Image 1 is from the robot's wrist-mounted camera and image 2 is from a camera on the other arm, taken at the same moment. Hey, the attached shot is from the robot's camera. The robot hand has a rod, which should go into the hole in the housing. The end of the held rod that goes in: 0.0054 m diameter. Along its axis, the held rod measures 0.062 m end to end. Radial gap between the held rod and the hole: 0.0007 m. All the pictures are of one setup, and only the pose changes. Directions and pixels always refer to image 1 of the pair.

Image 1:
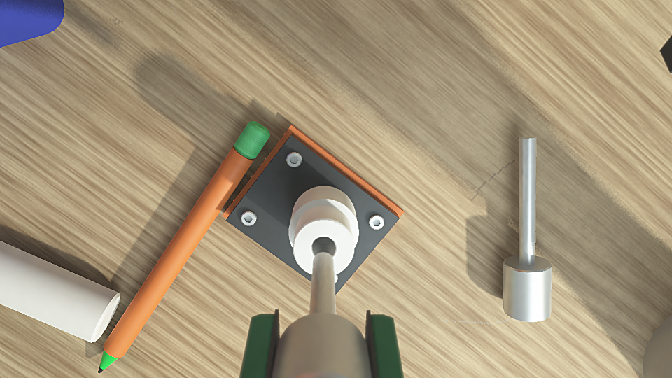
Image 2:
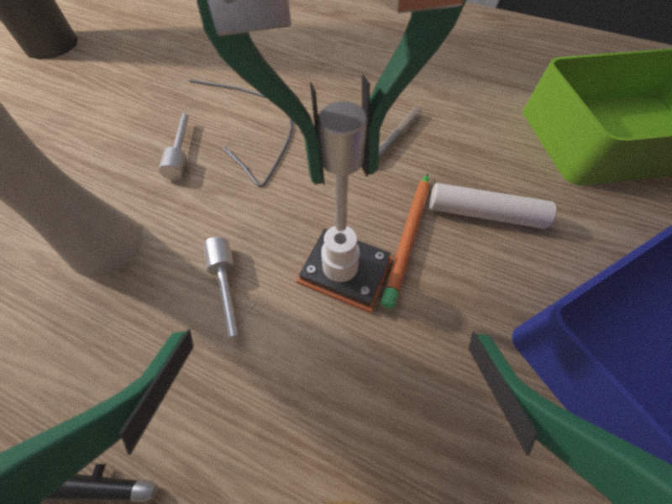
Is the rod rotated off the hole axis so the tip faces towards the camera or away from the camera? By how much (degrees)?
0°

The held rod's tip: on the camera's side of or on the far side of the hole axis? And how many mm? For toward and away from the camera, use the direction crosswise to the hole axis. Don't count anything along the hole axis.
0.0 mm

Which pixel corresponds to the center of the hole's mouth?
(323, 248)

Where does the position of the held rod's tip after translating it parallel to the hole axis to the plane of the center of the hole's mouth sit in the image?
(323, 248)

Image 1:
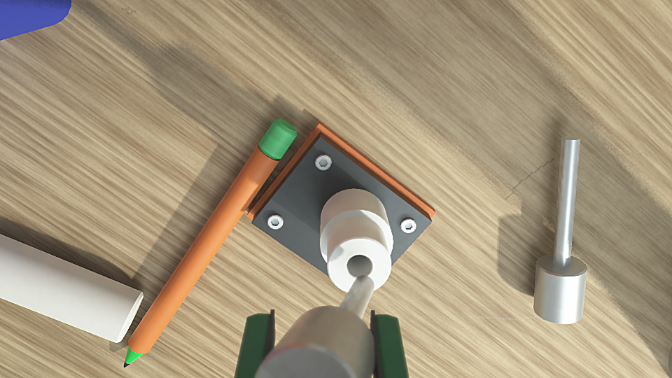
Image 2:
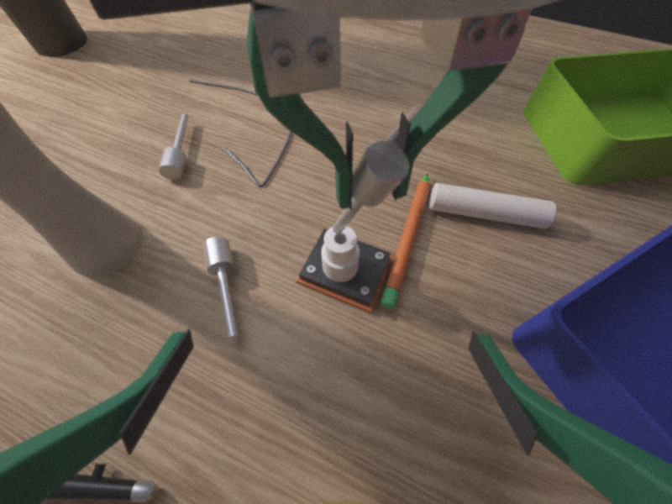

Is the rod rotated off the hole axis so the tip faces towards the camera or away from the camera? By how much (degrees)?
Away, 17°

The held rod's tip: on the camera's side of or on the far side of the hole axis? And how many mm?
Far side, 2.6 mm

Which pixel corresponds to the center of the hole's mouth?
(359, 266)

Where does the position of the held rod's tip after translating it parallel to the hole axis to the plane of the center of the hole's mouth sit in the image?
(362, 275)

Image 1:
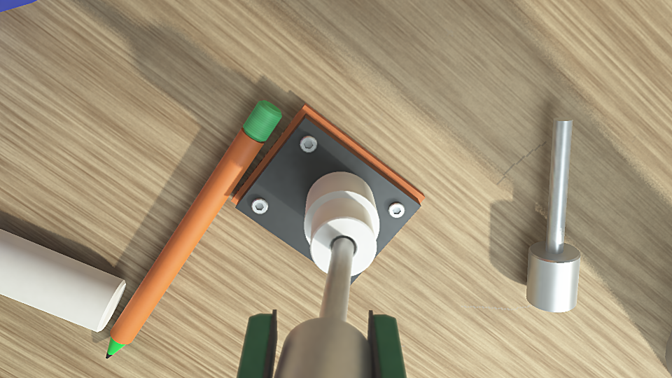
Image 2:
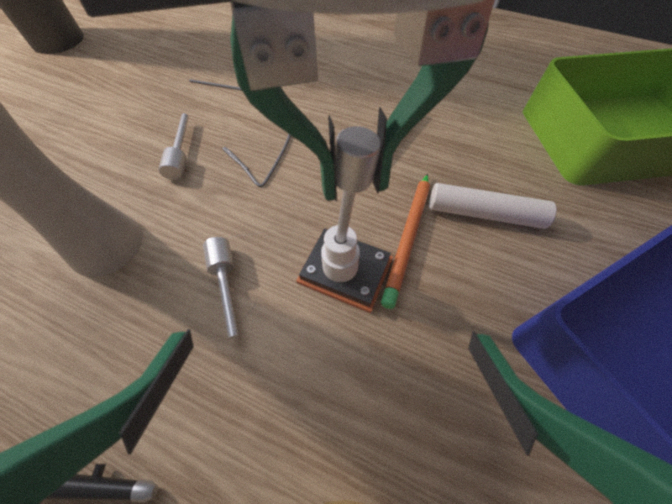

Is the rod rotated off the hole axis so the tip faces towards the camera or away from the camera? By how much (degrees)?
Away, 1°

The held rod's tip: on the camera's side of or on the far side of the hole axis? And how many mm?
Camera's side, 0.3 mm

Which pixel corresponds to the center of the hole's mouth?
(343, 248)

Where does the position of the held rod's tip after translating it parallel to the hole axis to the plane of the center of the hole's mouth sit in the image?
(343, 247)

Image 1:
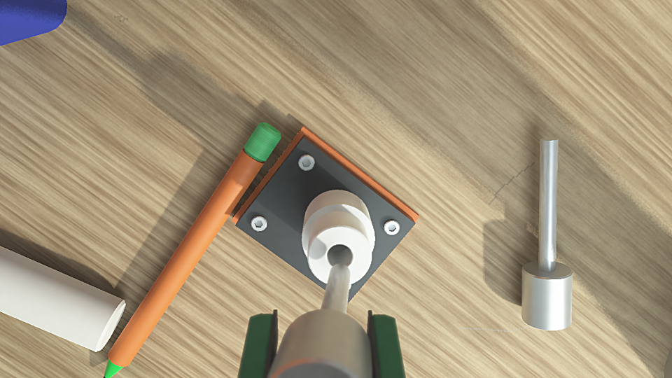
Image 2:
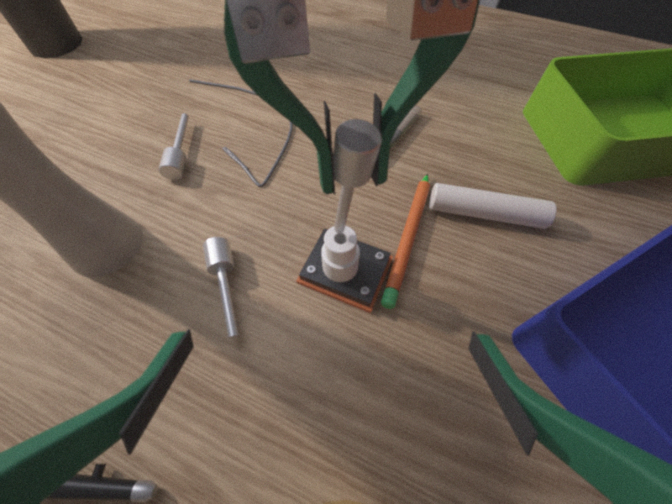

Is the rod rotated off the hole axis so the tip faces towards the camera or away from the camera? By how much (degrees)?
Away, 5°

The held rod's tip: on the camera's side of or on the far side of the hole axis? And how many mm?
Far side, 3.0 mm

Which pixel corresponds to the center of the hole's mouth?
(339, 256)

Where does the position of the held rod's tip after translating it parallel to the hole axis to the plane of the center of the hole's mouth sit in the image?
(339, 267)

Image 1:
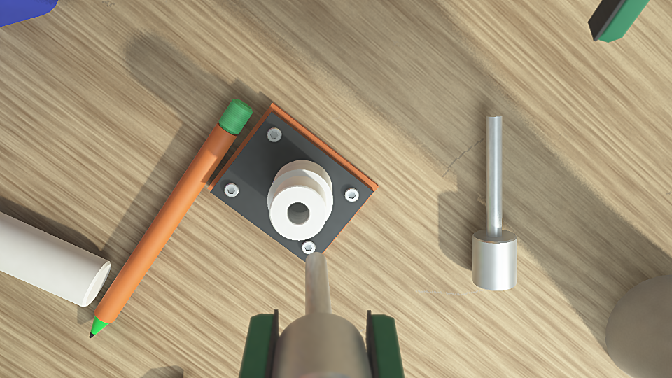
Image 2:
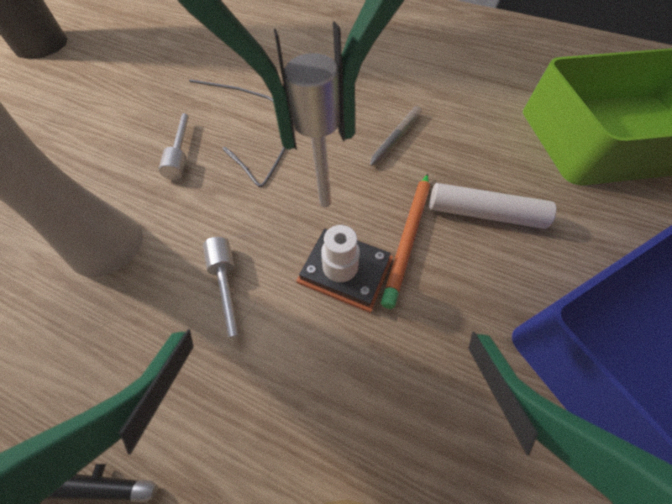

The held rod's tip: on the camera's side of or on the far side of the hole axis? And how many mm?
Far side, 5.5 mm

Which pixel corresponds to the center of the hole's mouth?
(297, 213)

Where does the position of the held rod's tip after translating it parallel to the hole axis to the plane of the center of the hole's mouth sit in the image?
(317, 233)

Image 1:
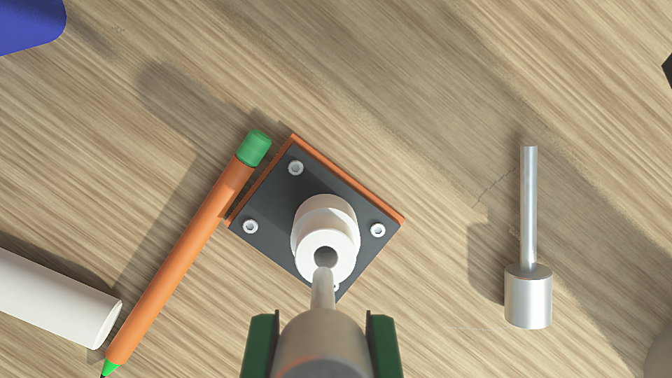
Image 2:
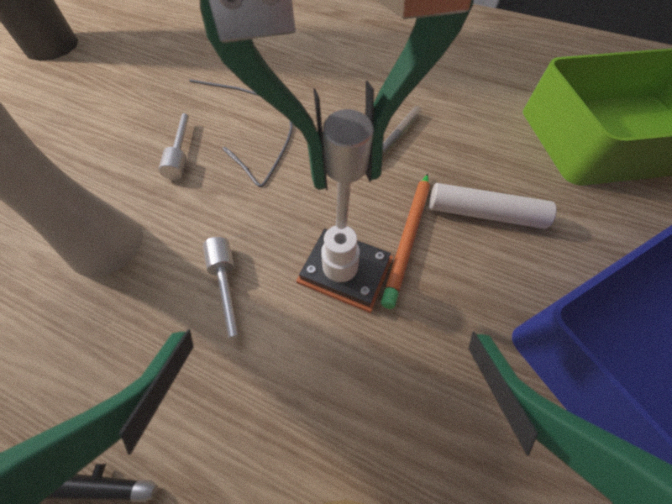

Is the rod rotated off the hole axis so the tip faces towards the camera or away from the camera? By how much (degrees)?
Away, 6°

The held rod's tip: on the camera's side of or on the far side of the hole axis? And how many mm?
Far side, 1.1 mm

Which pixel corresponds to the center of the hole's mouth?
(325, 257)

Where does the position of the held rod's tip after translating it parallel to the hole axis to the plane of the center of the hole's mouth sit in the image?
(323, 261)
